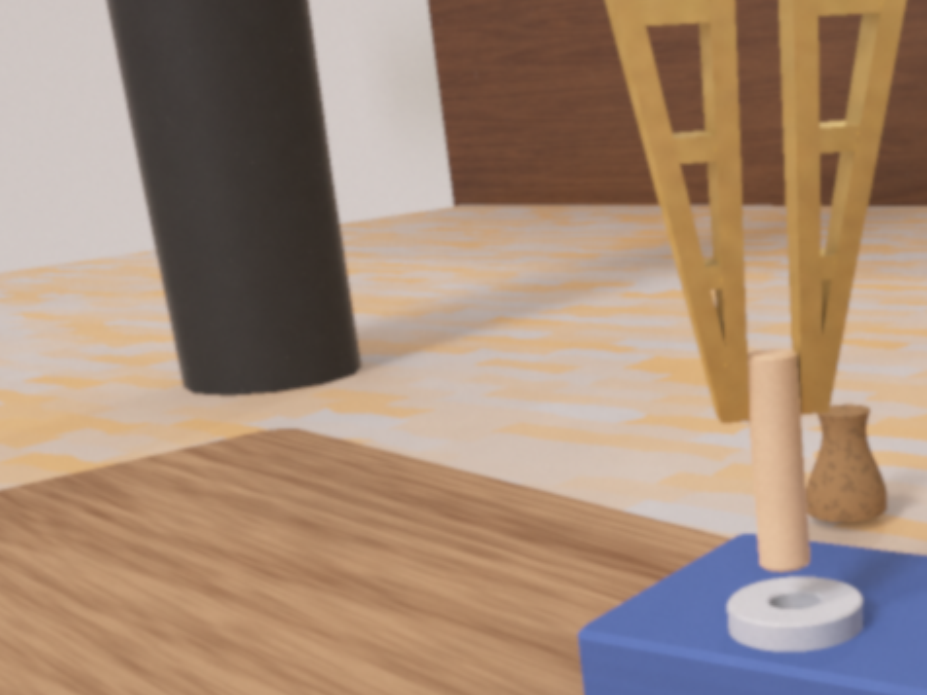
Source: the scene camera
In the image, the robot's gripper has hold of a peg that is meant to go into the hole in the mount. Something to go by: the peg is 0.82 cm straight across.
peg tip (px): (785, 565)
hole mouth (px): (794, 599)
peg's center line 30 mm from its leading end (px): (772, 380)
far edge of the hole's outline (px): (794, 590)
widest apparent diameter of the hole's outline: 52 px
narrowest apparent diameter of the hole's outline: 18 px
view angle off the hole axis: 69.2°

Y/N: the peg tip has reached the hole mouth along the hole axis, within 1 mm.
no
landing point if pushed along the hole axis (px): (787, 604)

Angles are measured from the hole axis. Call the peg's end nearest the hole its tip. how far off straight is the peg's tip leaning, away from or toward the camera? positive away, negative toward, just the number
-2.6°

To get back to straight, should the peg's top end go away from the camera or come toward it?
Toward

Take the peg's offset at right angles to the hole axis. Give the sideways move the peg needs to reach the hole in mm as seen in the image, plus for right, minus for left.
+1.3 mm

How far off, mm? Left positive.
1.3 mm

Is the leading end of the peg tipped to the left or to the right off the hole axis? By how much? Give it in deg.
right, 1.4°

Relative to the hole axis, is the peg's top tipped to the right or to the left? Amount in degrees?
left, 1.4°

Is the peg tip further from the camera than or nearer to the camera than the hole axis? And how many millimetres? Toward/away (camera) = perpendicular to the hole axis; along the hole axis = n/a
nearer, 2.2 mm
